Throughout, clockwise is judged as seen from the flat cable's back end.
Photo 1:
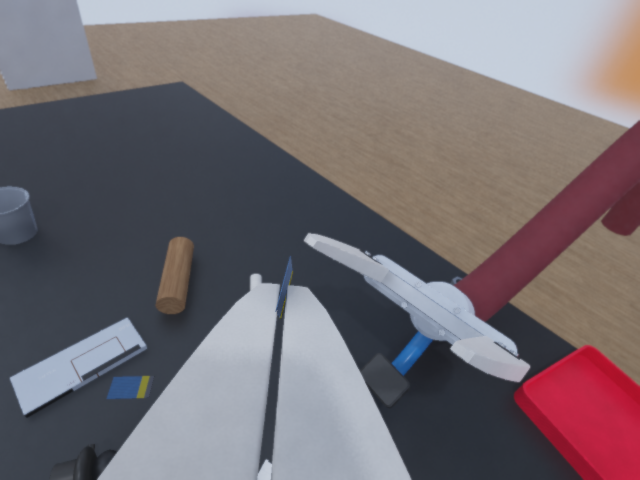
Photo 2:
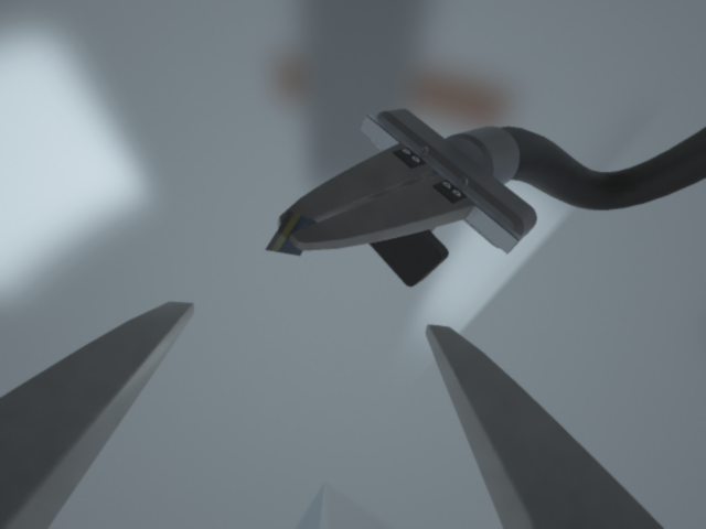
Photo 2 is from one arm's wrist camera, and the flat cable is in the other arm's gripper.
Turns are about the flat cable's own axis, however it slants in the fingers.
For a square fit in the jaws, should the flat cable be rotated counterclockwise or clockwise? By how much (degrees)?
counterclockwise, 9°
